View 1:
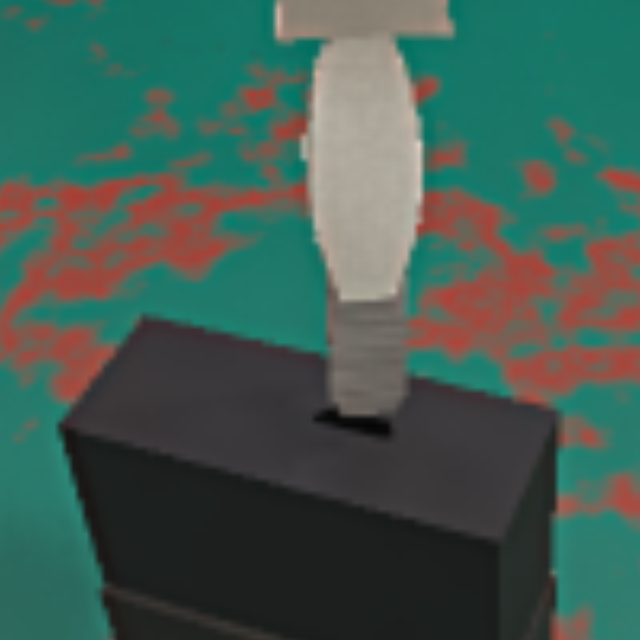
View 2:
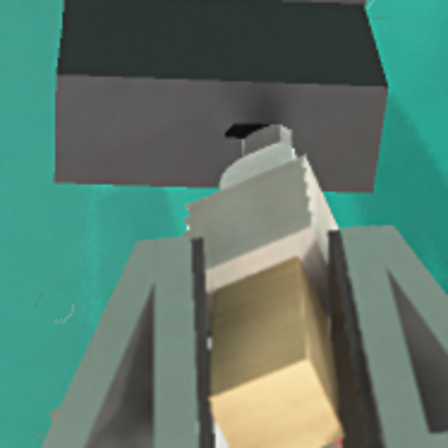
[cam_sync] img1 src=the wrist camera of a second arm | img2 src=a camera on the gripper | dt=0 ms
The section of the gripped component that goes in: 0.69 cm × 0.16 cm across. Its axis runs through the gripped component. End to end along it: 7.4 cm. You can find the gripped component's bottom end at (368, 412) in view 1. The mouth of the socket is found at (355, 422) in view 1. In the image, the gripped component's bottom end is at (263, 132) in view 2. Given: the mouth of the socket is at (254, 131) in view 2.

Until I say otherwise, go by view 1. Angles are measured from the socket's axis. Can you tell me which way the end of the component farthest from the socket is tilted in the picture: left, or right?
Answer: Right
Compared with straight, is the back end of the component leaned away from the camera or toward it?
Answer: Away from the camera
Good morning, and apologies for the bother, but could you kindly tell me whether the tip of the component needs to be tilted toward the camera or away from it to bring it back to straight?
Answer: Away
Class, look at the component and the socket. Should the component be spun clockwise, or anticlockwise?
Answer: clockwise
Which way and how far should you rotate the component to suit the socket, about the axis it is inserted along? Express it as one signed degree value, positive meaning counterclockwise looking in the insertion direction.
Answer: -28°
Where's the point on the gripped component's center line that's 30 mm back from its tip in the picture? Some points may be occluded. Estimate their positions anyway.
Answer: (361, 83)
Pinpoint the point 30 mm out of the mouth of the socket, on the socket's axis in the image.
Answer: (331, 139)
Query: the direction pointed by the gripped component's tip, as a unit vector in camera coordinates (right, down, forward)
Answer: [0.02, 0.89, 0.46]
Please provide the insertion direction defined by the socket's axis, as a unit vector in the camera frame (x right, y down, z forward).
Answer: [0.05, 0.71, 0.70]
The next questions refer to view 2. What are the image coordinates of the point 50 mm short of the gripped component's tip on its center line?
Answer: (270, 287)
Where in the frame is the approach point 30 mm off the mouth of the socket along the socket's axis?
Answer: (272, 281)
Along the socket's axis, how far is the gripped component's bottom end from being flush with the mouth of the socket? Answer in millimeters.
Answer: 1.0 mm
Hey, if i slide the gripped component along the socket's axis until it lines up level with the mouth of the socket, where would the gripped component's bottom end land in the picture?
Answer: (263, 127)
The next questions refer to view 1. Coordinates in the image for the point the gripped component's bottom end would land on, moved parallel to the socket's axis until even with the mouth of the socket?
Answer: (369, 420)
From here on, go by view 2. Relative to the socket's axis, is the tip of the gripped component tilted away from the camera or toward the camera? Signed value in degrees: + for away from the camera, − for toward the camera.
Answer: 17
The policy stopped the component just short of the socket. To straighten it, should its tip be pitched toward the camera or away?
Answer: Its tip should be pitched toward the camera.
